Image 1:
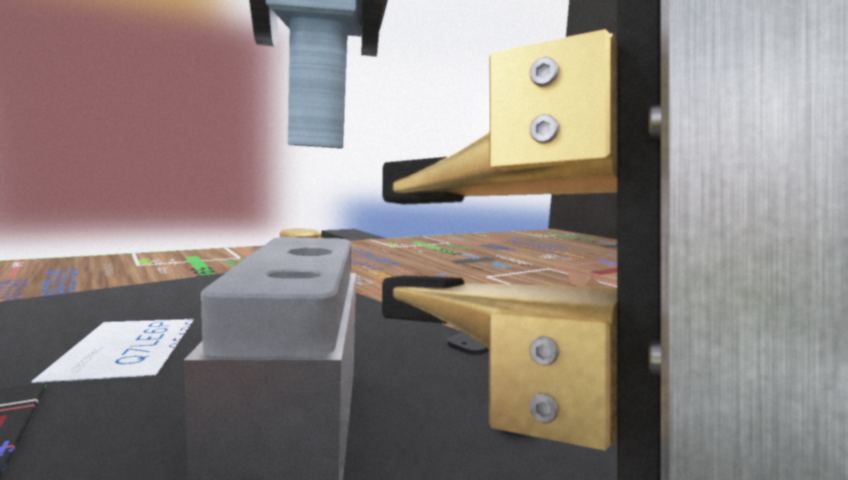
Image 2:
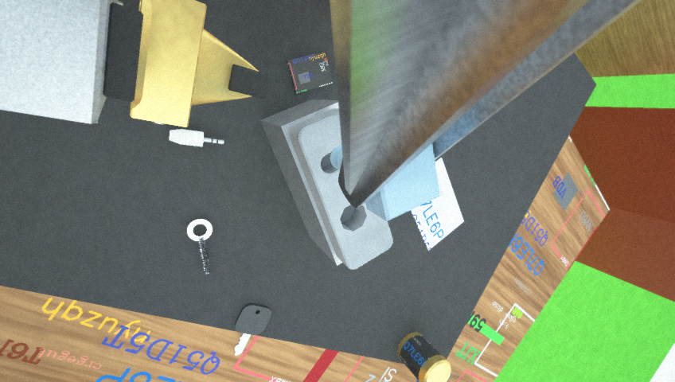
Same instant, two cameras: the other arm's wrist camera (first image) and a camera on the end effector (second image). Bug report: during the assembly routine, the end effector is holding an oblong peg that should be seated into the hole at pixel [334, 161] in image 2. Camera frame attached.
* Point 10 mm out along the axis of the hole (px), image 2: (341, 165)
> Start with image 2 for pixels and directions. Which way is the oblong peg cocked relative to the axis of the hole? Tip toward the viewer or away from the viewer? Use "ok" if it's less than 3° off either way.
ok
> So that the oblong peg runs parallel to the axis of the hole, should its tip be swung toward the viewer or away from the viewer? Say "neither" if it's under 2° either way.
neither
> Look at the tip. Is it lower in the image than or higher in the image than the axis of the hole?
Higher
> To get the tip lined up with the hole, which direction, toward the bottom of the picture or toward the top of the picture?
Down
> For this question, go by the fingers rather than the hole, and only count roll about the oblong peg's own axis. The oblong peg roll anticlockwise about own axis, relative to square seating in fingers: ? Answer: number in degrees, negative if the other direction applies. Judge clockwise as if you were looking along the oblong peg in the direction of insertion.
-7
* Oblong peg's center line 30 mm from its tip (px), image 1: (318, 38)
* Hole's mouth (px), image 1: (294, 273)
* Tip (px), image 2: (345, 155)
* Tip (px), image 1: (315, 147)
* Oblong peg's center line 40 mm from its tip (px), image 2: (394, 173)
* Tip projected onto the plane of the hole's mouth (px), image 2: (312, 143)
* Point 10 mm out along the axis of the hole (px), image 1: (294, 244)
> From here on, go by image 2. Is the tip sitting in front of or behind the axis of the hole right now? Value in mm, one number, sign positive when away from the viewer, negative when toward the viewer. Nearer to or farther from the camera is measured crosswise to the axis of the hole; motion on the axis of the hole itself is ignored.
-17
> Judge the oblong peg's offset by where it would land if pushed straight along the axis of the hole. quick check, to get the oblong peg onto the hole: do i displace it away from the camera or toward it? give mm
away from the camera, 17 mm
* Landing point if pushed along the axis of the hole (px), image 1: (314, 286)
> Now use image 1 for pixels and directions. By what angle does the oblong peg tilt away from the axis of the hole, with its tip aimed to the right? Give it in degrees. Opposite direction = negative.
-1
